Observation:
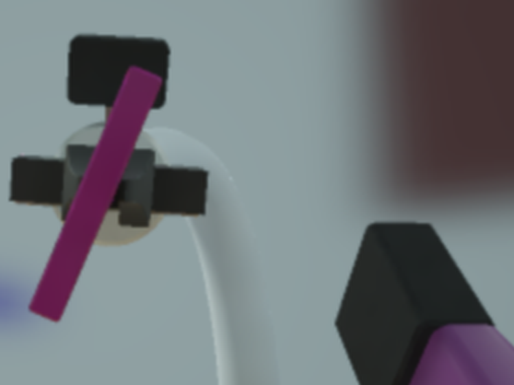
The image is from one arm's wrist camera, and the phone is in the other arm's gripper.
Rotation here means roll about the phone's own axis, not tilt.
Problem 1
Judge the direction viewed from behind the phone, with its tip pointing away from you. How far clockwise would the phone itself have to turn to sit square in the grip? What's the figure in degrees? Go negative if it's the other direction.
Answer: 19

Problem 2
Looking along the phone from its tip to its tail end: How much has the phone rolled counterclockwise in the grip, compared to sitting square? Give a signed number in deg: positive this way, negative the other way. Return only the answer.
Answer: -19
